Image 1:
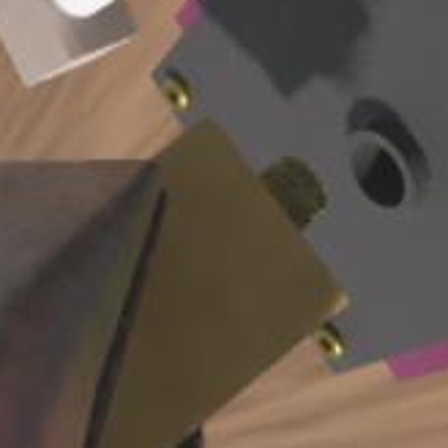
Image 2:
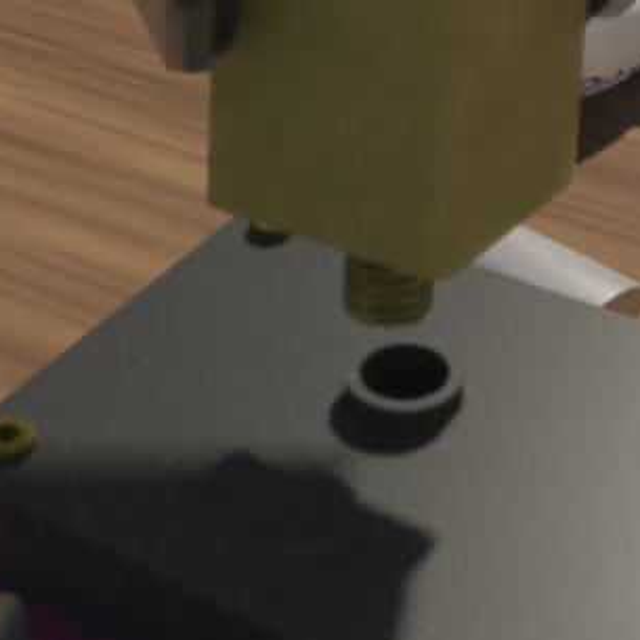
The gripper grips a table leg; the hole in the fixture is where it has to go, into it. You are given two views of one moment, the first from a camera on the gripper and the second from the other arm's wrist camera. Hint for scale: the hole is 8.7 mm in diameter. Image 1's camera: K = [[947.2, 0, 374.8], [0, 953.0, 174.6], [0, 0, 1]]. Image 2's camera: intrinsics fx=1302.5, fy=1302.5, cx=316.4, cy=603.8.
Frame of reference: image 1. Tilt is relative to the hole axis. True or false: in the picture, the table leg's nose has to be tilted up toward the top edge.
False
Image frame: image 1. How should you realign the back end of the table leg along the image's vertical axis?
Tilt it up
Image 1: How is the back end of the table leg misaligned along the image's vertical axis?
Tilted down
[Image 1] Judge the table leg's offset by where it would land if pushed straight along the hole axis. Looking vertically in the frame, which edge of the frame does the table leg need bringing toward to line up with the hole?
The bottom edge
